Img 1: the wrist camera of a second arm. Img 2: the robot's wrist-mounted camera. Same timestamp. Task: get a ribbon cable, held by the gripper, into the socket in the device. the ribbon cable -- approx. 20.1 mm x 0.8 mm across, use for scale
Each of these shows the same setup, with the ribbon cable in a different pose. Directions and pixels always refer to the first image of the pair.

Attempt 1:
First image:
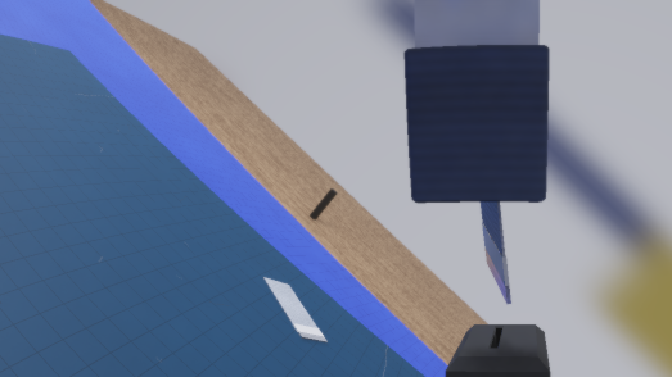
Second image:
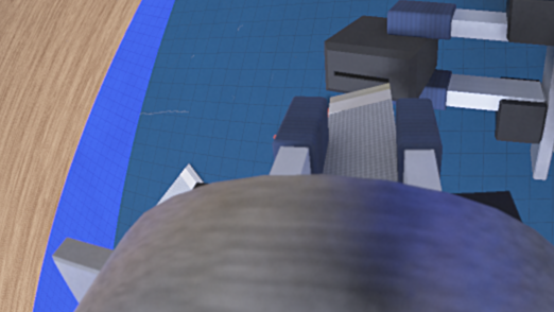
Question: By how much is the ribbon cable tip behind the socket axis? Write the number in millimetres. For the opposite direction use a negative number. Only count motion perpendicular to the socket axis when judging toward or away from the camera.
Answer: -4
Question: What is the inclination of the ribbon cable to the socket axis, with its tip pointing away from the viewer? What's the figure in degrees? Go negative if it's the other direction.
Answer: 21
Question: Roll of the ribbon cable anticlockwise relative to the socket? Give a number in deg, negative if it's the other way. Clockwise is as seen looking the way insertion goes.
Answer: 15
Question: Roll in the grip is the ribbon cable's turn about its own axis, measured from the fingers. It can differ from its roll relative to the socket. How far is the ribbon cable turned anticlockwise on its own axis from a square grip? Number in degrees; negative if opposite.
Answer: 15

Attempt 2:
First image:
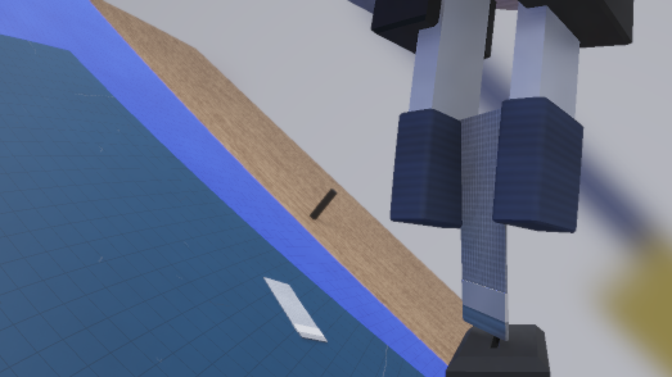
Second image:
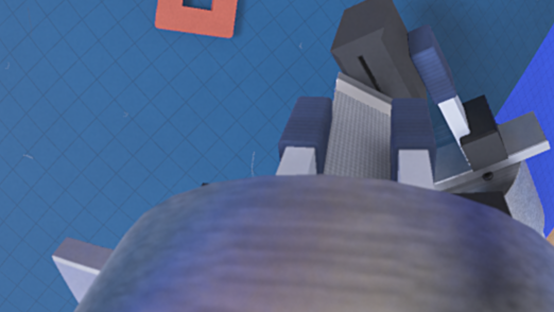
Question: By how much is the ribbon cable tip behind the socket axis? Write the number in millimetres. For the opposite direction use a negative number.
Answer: 1
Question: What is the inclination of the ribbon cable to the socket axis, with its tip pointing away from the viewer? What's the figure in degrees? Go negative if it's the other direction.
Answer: 4
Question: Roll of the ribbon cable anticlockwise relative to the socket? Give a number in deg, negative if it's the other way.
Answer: 33
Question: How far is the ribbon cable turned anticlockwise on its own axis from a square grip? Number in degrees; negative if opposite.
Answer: -31

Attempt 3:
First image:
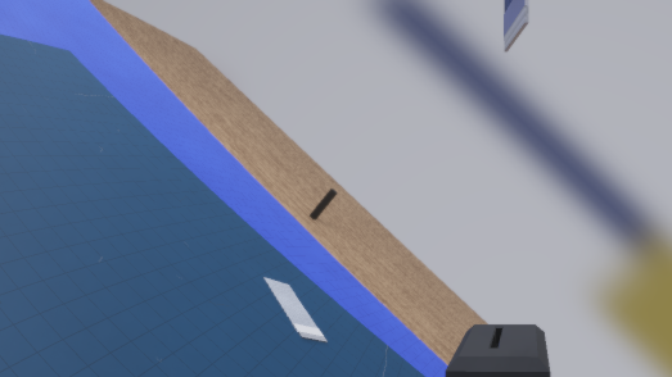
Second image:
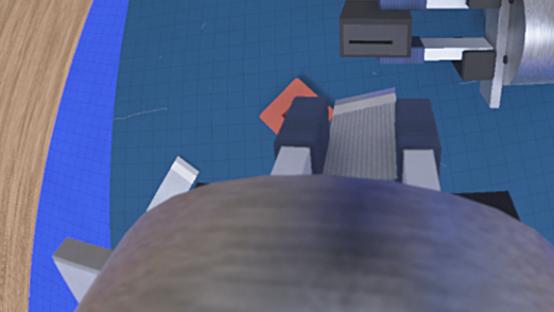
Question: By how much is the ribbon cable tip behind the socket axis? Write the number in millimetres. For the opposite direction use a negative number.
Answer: 0
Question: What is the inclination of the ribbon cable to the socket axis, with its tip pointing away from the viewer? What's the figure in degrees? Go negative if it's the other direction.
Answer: 1
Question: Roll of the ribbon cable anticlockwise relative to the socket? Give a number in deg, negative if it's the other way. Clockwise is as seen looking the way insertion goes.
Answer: 14
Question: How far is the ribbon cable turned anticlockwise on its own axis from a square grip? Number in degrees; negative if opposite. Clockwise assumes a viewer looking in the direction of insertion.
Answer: 14

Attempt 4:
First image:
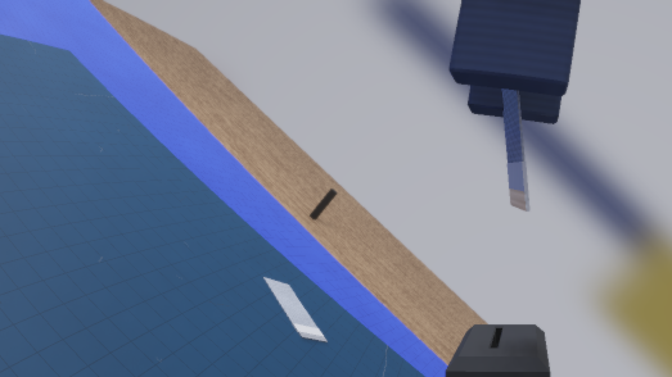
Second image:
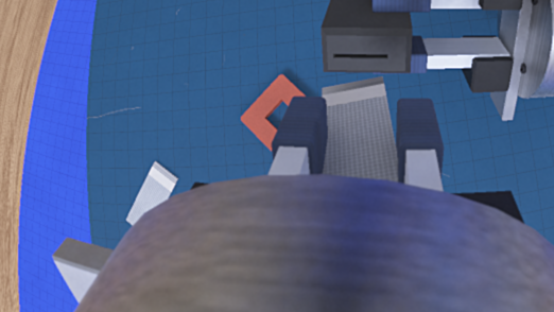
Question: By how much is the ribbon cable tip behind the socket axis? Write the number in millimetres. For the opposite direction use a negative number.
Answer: 1
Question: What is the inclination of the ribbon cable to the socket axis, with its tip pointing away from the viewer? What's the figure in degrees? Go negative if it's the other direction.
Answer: 6
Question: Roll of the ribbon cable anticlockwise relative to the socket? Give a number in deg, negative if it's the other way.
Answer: 10
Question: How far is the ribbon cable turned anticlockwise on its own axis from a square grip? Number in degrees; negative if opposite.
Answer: 10

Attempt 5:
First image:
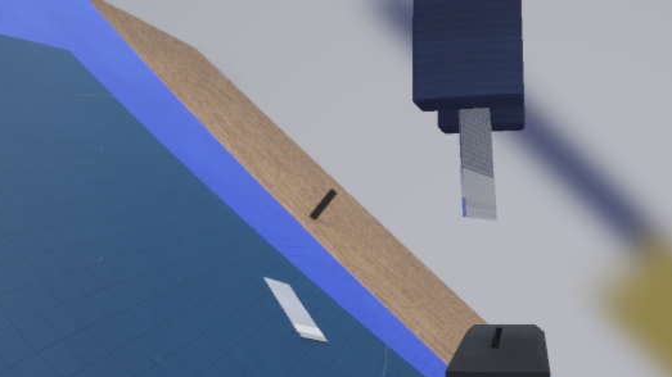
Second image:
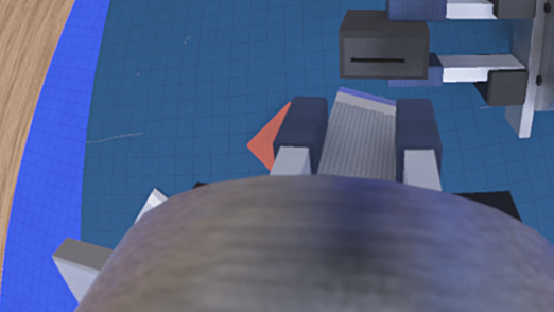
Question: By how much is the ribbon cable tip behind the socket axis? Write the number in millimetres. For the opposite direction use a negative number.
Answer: 3
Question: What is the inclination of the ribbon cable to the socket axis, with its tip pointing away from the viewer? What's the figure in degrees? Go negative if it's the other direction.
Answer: -3
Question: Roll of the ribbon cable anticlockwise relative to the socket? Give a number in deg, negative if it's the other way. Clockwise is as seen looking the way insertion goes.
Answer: -14
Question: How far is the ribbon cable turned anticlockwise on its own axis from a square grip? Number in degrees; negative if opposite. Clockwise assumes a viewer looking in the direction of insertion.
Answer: -14

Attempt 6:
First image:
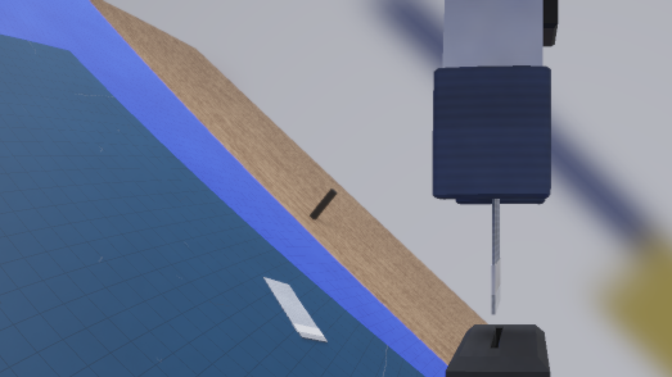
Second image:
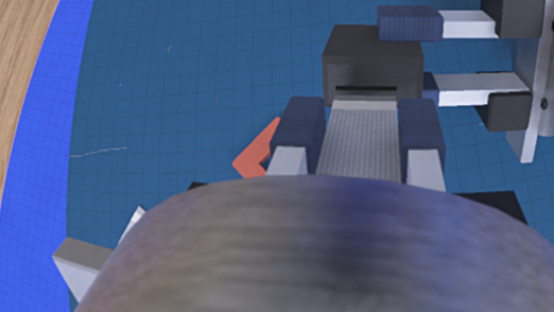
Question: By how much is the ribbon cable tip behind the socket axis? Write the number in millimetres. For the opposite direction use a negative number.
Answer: 0
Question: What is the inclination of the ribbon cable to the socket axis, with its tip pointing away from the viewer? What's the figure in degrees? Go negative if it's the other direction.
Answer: 0
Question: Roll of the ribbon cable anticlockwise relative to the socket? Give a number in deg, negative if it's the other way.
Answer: 0
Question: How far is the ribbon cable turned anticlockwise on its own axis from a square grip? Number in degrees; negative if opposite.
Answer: 0
